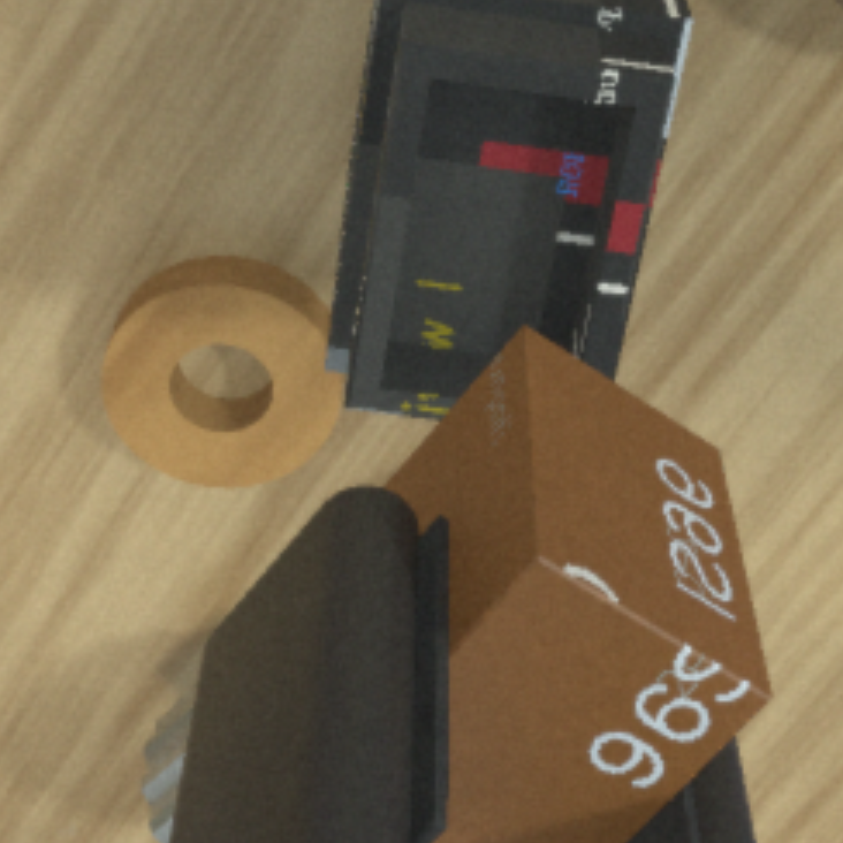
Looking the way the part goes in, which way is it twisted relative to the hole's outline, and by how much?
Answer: Clockwise, 28°
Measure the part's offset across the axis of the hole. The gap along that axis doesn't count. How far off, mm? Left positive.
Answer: 1.8 mm
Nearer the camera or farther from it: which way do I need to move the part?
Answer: Nearer the camera.
